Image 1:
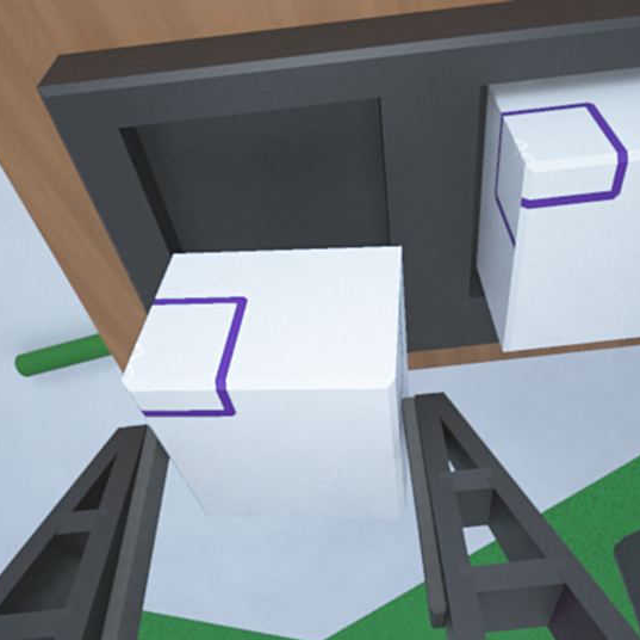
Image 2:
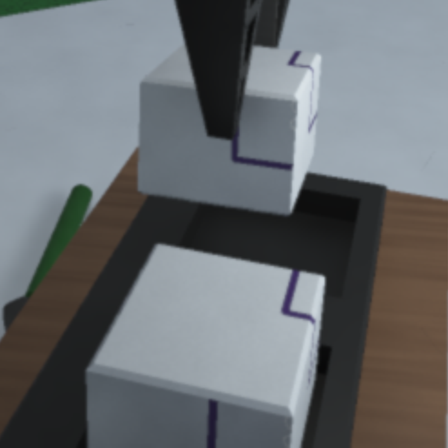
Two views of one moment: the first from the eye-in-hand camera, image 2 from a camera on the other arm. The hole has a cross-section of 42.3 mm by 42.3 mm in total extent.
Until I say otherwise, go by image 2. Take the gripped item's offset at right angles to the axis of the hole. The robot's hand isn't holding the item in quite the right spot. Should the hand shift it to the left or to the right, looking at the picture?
It should shift it to the right.
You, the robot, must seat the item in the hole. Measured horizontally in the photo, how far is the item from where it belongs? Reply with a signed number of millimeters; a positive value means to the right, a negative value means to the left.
-11.2 mm
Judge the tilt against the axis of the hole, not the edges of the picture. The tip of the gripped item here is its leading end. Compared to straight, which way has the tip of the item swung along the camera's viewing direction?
Toward the camera
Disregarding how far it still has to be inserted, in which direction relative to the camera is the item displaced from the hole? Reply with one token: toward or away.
toward
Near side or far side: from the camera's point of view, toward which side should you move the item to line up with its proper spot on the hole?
Far side
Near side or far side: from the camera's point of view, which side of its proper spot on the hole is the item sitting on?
Near side
